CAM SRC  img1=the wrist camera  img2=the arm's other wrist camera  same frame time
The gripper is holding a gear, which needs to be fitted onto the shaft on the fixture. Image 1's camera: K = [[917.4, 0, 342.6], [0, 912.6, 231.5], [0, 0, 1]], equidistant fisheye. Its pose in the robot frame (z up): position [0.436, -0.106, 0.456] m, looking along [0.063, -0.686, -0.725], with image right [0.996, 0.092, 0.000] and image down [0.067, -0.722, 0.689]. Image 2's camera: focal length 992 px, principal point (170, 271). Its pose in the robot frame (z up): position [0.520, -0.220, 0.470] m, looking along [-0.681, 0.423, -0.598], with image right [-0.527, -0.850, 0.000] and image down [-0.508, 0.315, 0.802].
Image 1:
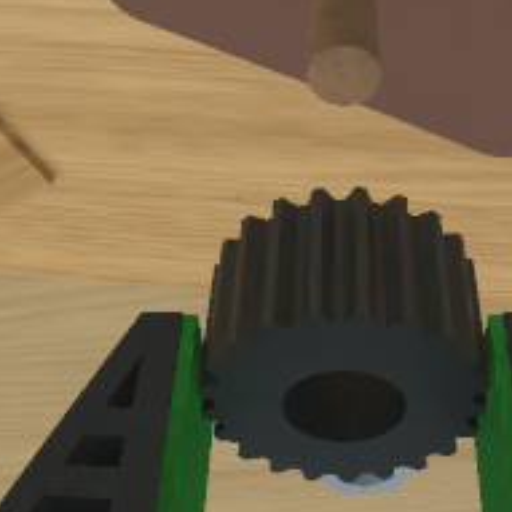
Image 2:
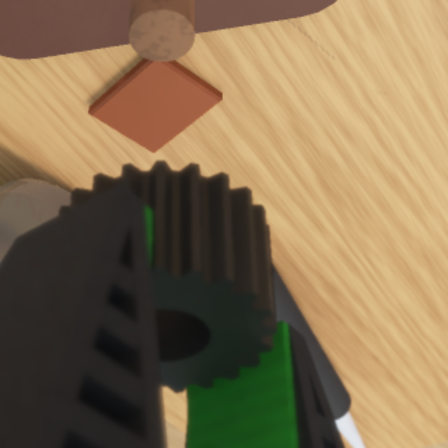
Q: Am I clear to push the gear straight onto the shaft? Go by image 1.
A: Yes. It's lined up and straight, so slide it straight on.
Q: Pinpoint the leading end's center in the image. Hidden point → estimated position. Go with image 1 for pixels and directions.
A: (344, 285)
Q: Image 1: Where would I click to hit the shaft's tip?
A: (344, 76)
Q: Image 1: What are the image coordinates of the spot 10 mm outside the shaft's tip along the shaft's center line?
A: (344, 123)
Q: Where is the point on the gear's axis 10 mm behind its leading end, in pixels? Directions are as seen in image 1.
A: (344, 366)
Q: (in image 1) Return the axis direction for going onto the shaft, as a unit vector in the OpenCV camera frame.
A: [0.00, -0.69, 0.72]
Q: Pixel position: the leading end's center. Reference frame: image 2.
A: (162, 233)
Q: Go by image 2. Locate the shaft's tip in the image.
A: (161, 36)
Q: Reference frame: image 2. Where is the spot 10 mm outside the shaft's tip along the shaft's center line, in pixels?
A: (161, 85)
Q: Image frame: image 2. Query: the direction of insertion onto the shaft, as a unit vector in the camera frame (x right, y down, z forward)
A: [0.00, -0.80, 0.60]
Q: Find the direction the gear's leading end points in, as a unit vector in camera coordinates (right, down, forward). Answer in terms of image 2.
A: [0.00, -0.80, 0.60]
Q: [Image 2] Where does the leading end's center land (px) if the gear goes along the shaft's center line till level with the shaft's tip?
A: (164, 35)
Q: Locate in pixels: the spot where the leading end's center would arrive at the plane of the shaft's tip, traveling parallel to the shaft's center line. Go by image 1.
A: (344, 78)
